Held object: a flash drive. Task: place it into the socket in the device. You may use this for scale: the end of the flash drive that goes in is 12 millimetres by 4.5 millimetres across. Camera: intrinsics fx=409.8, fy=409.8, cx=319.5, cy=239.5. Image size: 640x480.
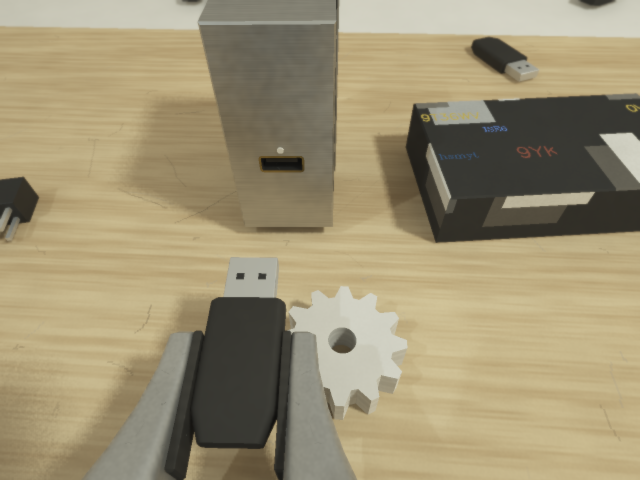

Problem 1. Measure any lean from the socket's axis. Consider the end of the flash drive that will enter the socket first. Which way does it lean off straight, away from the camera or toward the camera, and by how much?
Toward the camera, 3°
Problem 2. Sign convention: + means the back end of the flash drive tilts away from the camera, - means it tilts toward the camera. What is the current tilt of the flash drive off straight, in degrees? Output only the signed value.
+3
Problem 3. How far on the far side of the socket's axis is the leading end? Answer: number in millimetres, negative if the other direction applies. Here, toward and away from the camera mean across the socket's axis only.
+2.4
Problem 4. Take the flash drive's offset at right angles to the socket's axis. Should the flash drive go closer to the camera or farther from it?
Closer
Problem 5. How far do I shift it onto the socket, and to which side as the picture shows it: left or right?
3.9 mm to the right
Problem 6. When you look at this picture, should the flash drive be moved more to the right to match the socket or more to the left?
right
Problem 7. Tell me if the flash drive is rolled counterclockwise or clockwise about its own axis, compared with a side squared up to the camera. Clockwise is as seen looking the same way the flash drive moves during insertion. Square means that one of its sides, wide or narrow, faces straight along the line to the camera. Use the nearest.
counterclockwise
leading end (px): [255, 261]
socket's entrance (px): [281, 164]
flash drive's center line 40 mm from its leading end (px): [232, 432]
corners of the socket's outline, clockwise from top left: [260, 157], [301, 157], [302, 170], [262, 170]
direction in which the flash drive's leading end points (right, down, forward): [0.01, -0.80, 0.60]
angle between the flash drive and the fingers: 3 degrees
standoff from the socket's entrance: 36.3 mm
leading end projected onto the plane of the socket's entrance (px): [268, 168]
